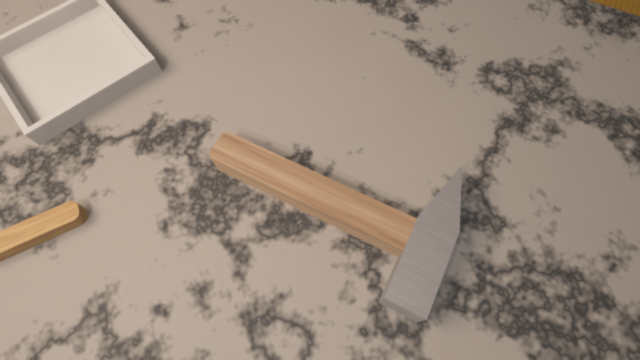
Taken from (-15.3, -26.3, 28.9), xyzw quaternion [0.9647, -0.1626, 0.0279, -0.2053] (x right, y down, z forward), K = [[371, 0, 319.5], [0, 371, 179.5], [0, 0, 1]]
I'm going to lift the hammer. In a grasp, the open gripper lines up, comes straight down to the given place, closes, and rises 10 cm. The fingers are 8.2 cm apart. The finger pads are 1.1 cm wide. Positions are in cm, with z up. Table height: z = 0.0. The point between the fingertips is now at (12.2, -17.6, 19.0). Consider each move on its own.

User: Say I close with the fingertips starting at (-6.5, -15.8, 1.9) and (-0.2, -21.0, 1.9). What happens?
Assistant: It swings in the fingers, since they grip too far from its center of mass.

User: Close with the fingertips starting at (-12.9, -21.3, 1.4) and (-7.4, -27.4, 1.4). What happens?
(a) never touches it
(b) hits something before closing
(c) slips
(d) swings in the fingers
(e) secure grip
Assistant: d
